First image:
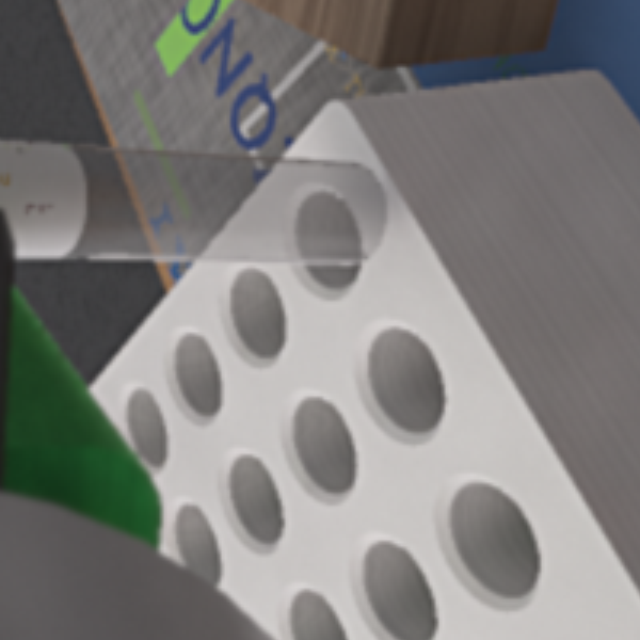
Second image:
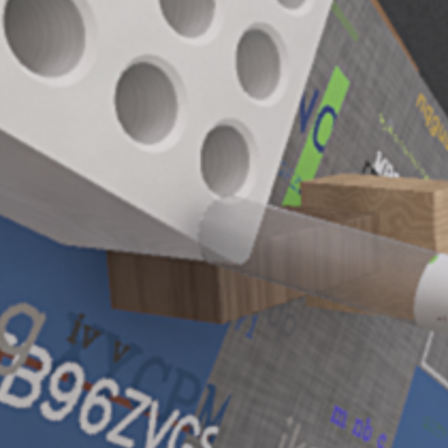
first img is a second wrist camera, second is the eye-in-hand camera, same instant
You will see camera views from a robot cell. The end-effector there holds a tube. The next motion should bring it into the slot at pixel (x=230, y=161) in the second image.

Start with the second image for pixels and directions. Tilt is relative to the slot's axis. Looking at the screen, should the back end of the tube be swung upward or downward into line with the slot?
upward

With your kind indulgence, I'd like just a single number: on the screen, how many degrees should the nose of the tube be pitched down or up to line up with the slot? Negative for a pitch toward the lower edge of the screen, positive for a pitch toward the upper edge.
-9°

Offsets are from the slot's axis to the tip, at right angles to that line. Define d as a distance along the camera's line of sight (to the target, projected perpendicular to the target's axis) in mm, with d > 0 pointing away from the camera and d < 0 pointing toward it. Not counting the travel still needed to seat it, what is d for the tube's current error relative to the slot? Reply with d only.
-13.0

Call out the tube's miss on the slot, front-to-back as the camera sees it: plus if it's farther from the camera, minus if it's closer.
-13.0 mm

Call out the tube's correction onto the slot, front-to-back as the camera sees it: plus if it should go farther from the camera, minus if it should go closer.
+13.0 mm

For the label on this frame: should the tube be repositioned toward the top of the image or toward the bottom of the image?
Top

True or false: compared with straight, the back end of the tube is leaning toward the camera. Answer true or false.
false

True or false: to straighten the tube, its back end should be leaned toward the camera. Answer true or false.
true

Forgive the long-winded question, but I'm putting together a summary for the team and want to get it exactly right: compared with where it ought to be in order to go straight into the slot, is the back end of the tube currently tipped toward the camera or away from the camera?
Away
